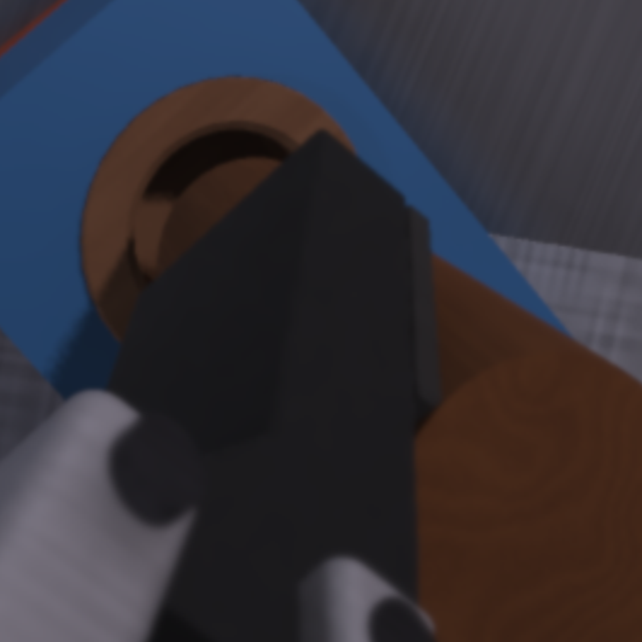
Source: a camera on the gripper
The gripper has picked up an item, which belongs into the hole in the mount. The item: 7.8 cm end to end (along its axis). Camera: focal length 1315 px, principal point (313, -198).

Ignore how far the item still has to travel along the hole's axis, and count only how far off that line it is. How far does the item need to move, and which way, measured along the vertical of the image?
0.9 mm toward the top
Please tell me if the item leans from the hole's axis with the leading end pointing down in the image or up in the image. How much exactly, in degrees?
0°
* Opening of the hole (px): (232, 229)
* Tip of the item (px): (250, 254)
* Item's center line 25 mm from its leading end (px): (310, 310)
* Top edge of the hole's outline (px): (232, 130)
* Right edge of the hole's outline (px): (324, 222)
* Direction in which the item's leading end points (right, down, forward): [-0.30, 0.09, 0.95]
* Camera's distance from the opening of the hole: 18.1 cm
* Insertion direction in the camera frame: [-0.30, 0.09, 0.95]
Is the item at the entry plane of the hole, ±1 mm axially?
No
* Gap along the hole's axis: 0.99 cm
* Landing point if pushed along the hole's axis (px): (230, 236)
